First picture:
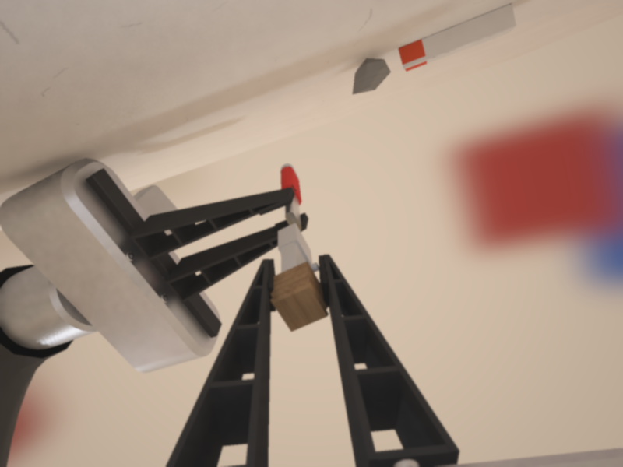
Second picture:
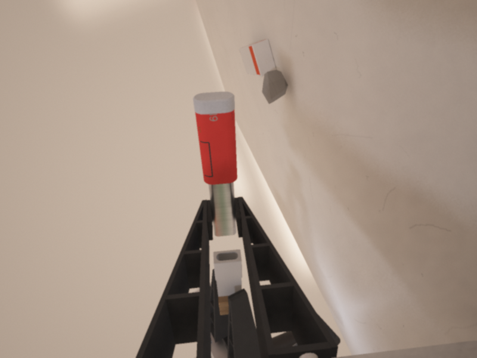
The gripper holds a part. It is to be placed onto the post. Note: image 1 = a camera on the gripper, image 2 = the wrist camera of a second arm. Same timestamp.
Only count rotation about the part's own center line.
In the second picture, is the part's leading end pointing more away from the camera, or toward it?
toward
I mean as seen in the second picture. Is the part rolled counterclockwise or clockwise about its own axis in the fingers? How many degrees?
clockwise, 23°
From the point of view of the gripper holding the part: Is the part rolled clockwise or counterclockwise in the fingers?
counterclockwise
